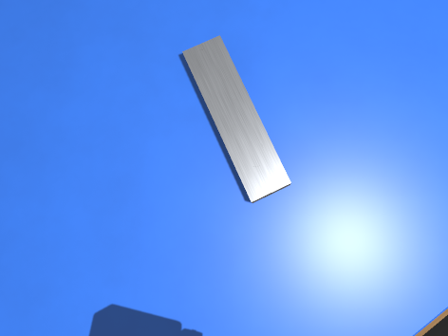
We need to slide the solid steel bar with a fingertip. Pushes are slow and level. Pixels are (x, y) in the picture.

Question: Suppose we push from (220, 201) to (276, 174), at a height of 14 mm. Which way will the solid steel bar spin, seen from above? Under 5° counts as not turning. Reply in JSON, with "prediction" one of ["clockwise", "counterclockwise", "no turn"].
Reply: {"prediction": "counterclockwise"}
